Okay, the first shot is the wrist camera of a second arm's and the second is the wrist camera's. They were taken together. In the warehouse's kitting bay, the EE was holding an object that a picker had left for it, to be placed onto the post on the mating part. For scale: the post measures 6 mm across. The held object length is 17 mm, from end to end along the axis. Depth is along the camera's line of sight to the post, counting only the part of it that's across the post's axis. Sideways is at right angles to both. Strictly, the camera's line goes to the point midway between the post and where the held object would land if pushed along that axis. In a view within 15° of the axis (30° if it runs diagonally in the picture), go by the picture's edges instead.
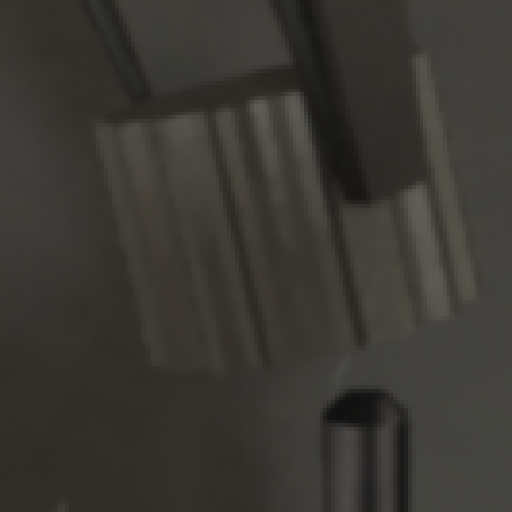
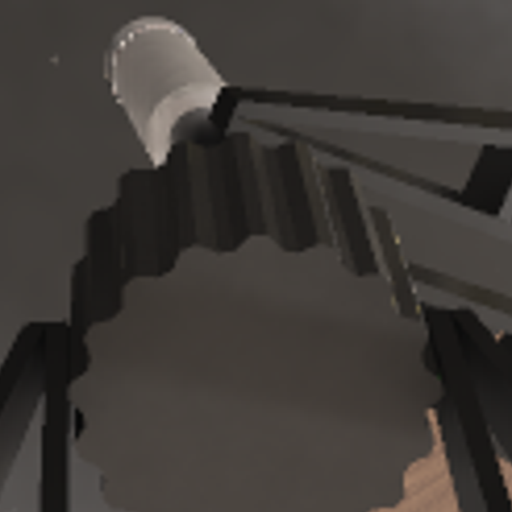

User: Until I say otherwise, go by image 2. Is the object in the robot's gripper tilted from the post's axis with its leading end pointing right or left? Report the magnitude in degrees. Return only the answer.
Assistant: Right, 10°
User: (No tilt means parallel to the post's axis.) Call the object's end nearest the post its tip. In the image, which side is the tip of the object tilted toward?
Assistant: Right
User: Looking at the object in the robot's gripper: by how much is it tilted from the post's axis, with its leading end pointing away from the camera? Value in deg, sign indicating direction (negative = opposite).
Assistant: -5
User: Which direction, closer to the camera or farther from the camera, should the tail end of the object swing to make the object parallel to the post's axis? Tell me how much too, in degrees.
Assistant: Closer, 5°
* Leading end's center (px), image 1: (313, 319)
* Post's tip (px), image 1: (364, 394)
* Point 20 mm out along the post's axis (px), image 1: (357, 103)
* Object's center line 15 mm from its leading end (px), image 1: (265, 106)
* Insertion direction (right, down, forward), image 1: [0.04, 0.98, 0.20]
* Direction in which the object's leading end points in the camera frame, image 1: [0.22, 0.96, 0.17]
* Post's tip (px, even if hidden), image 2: (261, 230)
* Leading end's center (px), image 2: (237, 284)
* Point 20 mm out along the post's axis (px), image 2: (319, 319)
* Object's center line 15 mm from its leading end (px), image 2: (253, 392)
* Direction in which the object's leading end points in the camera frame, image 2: [-0.01, -0.29, 0.96]
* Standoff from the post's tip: 5.0 mm
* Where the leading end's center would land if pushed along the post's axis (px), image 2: (225, 263)
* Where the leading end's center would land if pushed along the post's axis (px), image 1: (315, 390)
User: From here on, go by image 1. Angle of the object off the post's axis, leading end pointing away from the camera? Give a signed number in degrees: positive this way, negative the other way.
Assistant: -1
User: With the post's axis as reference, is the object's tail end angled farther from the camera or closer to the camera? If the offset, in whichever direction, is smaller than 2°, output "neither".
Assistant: neither
